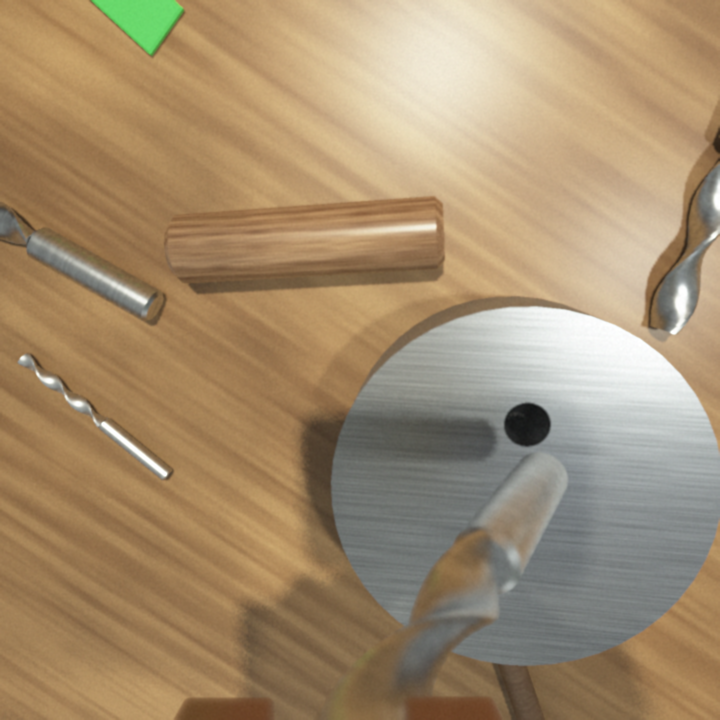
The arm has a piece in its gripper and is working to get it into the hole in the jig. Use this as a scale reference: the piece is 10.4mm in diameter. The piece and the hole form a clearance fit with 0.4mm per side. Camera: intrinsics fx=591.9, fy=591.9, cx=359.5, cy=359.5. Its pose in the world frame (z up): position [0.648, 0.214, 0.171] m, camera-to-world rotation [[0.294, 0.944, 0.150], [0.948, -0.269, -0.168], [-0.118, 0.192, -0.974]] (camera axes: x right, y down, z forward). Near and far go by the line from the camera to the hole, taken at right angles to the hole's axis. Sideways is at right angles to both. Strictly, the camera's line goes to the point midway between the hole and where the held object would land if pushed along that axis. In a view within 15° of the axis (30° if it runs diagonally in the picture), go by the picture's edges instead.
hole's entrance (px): (527, 424)
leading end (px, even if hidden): (542, 475)
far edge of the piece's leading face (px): (550, 494)
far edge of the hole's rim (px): (537, 444)
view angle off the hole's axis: 19°
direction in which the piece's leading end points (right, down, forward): [0.48, -0.15, 0.86]
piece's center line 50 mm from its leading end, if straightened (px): (616, 632)
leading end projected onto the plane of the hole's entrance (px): (524, 438)

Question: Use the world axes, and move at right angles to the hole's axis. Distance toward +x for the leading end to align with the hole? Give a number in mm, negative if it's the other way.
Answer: -3.1

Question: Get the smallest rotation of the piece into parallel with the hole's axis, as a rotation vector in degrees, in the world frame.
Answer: [-20, 8, 0]

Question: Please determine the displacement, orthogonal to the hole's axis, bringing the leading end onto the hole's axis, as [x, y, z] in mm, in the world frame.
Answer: [-3.1, 1.5, 0.0]

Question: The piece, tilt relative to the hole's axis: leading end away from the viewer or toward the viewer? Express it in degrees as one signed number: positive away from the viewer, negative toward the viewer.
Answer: 12

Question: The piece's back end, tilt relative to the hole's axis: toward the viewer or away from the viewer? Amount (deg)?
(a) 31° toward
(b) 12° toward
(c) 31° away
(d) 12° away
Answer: b

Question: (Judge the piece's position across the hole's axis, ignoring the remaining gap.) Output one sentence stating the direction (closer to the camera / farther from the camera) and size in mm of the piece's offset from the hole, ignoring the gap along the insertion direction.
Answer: The piece is 2.8 mm farther from the camera.

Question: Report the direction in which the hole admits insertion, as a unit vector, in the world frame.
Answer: [0.00, 0.00, -1.00]
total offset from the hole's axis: 3.5 mm
